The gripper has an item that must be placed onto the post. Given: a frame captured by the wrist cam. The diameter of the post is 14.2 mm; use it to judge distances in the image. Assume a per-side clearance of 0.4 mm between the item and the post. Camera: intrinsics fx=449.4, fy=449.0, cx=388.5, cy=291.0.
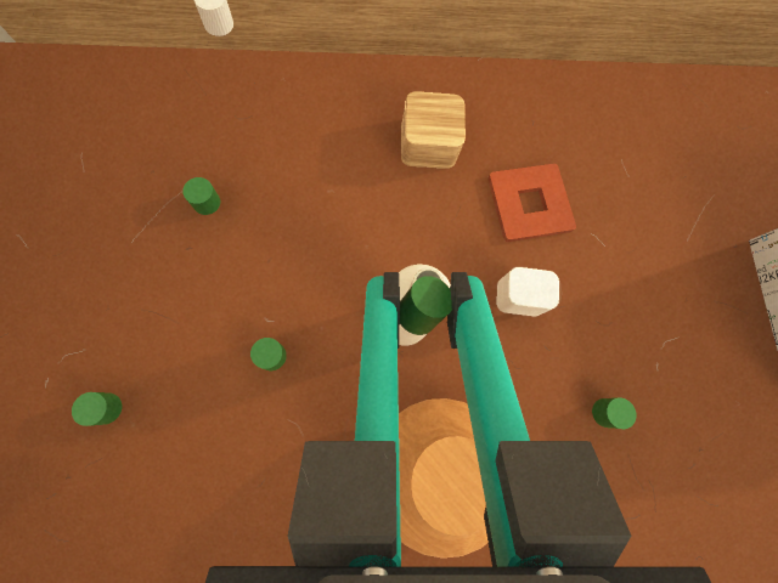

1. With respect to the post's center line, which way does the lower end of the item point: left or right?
left
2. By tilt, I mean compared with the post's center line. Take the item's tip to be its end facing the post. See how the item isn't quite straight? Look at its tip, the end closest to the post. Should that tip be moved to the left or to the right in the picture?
Right
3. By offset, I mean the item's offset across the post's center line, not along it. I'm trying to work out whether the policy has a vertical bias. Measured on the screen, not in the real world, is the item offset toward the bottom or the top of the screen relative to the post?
Bottom
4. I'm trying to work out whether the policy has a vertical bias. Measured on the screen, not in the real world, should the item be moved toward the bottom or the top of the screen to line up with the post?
Top
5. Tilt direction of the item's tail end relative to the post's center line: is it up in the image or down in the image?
up
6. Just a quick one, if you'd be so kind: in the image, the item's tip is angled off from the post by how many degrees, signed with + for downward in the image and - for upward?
+14°
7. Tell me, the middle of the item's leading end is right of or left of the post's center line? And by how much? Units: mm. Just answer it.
left, 6.8 mm
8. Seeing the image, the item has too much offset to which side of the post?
The left
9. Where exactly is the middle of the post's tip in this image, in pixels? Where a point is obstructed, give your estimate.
(428, 282)
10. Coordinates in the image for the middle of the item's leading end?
(416, 315)
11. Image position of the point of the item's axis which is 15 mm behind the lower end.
(429, 300)
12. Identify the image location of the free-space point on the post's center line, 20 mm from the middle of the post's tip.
(436, 269)
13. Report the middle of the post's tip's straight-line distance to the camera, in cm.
20.4 cm
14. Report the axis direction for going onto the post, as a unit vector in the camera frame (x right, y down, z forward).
[-0.08, 0.24, 0.97]
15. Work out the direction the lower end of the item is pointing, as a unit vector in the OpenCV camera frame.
[-0.32, 0.46, 0.83]
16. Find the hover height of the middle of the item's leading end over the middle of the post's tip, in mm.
5.3 mm
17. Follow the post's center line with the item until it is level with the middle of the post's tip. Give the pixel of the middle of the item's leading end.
(414, 317)
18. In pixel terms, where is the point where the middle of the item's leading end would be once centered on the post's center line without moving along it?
(430, 279)
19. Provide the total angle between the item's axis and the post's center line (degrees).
20°
